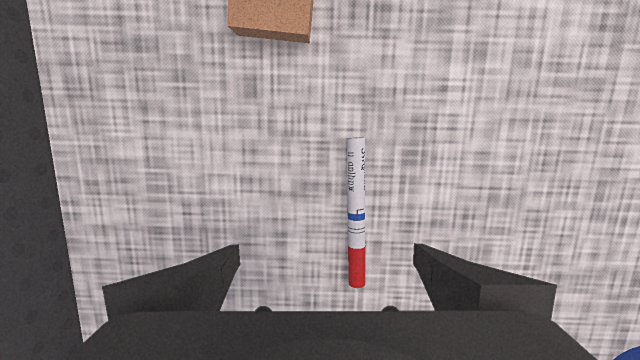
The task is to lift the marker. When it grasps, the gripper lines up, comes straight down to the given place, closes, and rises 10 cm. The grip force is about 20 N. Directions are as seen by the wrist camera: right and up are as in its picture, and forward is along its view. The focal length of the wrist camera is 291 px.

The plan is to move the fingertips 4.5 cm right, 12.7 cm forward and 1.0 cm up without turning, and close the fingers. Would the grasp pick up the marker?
Yes
